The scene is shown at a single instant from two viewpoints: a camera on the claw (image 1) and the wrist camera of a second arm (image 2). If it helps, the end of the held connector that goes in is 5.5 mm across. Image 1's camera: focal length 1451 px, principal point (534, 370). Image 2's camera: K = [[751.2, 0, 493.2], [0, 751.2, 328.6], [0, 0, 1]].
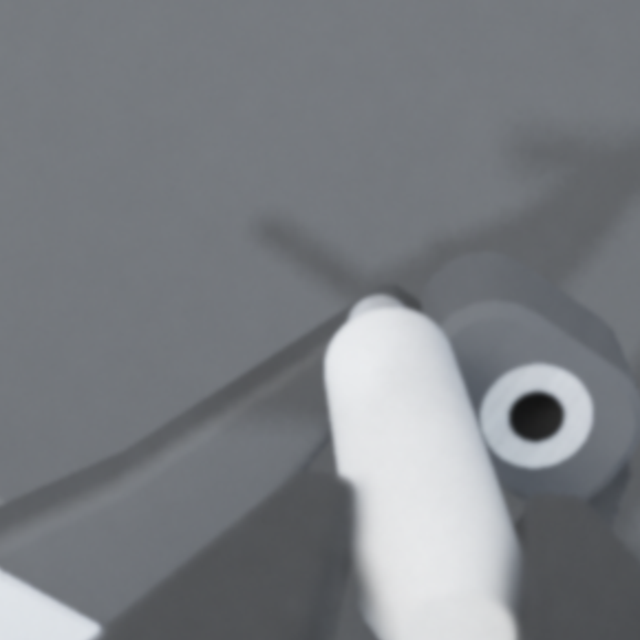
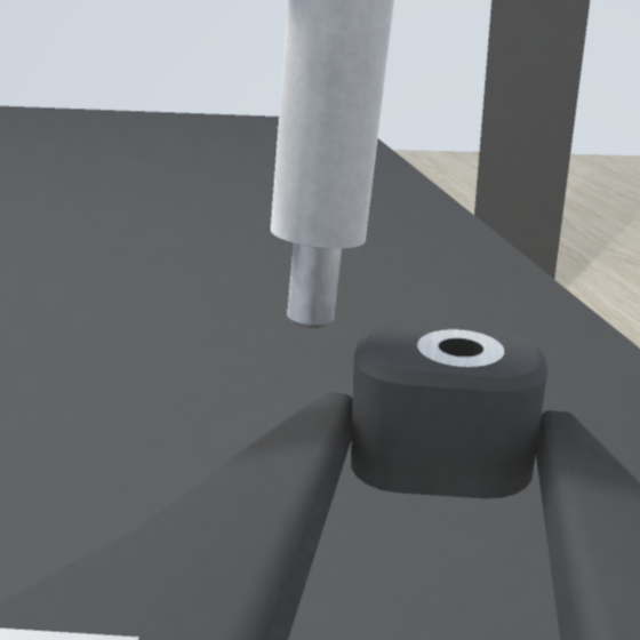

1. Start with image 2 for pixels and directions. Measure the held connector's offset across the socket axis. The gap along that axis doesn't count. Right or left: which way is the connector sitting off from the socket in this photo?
left
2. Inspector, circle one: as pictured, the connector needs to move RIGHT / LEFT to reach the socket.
Right
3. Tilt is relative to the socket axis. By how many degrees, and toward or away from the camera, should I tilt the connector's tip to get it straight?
2 degrees, away from the camera.
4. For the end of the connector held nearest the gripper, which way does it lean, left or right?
right
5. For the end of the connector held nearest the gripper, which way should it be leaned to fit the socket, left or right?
left
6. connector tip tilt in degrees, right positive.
-5
